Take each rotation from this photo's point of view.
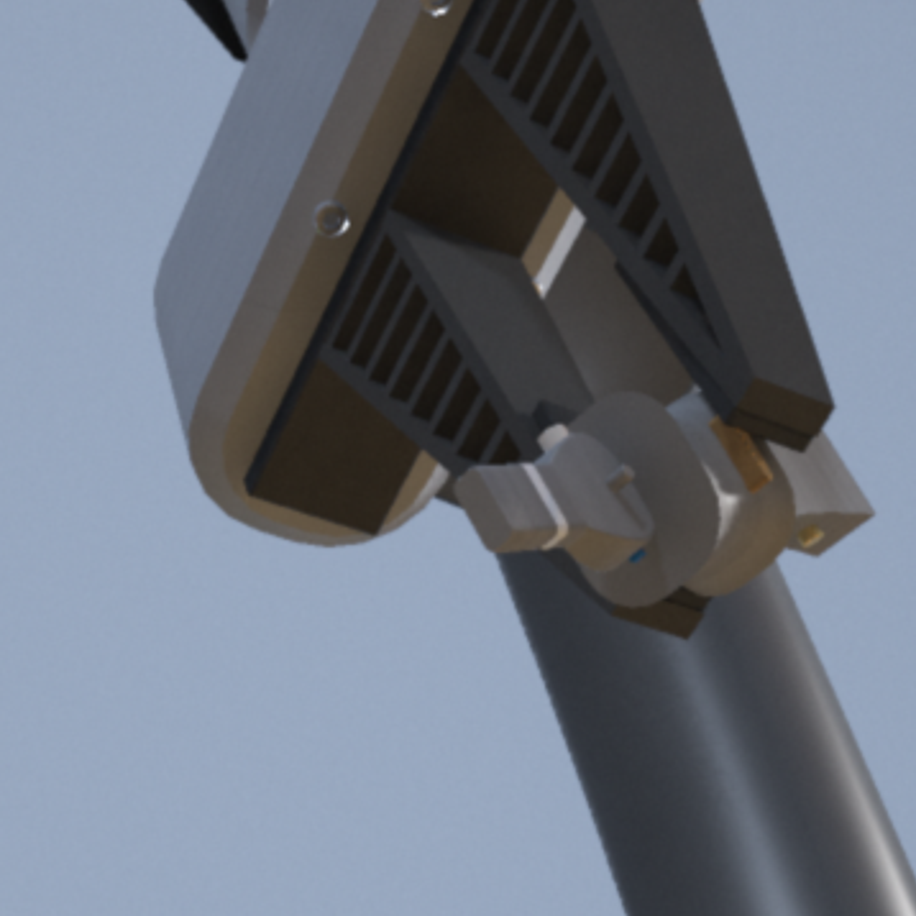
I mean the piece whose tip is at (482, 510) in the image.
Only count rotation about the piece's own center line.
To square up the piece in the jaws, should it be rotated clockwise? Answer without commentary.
no

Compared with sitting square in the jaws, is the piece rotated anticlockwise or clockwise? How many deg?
21° clockwise
